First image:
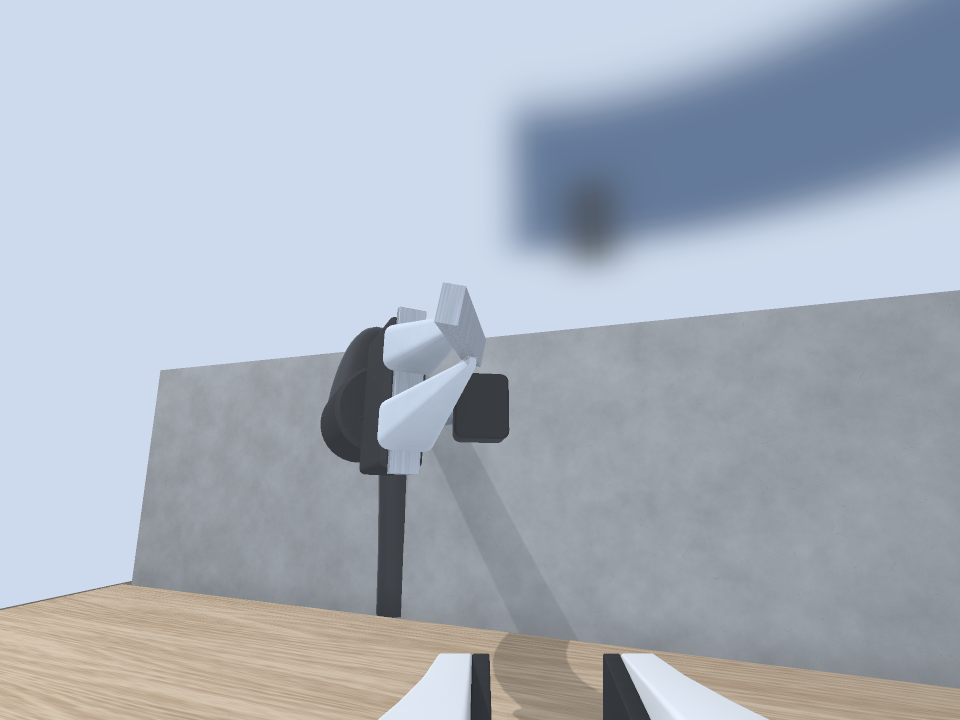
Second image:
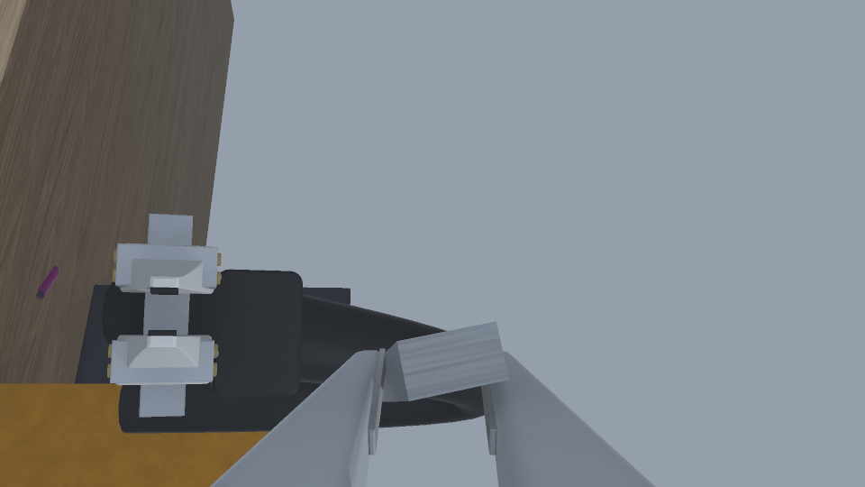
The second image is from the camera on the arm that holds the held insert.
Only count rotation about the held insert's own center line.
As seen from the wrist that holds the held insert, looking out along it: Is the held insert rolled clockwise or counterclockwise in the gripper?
counterclockwise
